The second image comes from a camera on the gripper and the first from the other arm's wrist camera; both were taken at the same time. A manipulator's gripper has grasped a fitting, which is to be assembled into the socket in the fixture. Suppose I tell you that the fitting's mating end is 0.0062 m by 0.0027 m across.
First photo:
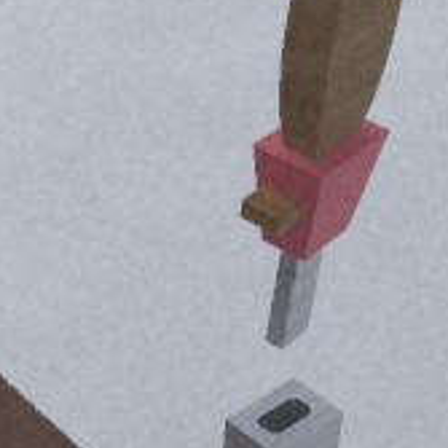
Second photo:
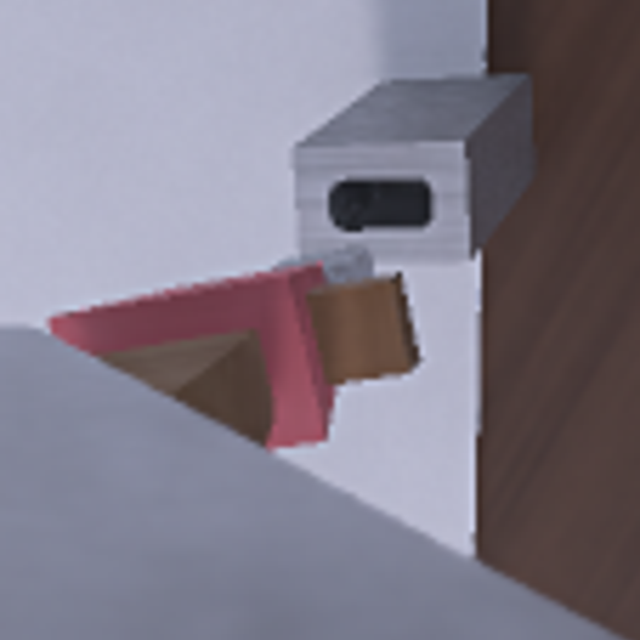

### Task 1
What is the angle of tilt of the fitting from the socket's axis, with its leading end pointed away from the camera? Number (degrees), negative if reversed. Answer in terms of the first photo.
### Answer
-2.3

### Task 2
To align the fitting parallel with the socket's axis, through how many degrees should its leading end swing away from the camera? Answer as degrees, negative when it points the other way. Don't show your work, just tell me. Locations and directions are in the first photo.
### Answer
2.3

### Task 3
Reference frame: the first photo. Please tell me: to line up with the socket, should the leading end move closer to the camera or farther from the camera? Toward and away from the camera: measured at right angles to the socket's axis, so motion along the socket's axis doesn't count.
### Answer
closer

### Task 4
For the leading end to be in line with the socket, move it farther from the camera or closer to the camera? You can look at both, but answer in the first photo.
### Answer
closer

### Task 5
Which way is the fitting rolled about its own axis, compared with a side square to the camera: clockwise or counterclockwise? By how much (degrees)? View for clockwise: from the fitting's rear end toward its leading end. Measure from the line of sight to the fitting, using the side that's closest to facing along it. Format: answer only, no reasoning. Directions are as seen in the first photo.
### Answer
27.5° clockwise

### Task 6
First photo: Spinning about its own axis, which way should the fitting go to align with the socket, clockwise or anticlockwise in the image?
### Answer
It should go clockwise.

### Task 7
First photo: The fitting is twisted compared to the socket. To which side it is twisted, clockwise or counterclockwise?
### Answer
Counterclockwise
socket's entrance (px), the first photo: x=284, y=415
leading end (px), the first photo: x=286, y=333
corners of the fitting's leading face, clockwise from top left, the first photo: x=262, y=340, x=291, y=317, x=310, y=327, x=281, y=350
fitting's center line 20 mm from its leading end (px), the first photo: x=312, y=193
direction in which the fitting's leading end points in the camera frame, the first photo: [-0.10, 0.86, 0.50]
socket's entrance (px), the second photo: x=380, y=204
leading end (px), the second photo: x=328, y=271
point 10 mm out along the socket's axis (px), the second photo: x=349, y=235
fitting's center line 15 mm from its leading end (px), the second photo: x=255, y=325
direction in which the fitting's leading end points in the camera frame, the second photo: [0.42, -0.25, 0.87]
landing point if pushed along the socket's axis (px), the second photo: x=362, y=237
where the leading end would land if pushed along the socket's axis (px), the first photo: x=279, y=400

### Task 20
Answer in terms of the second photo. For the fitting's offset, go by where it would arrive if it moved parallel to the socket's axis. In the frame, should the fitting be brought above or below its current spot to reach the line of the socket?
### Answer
Above
